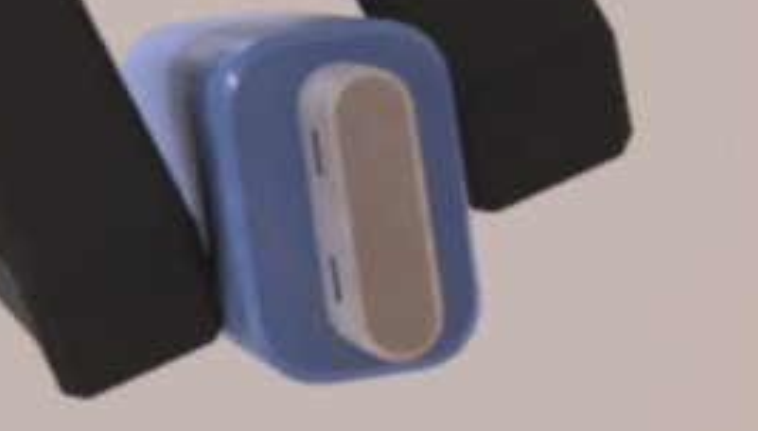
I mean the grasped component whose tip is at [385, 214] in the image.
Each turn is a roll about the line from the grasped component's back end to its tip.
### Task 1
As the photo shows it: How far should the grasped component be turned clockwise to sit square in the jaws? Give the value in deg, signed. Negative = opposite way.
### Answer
-16.0
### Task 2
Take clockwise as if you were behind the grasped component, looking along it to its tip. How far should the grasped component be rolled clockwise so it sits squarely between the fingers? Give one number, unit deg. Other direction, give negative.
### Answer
16.0
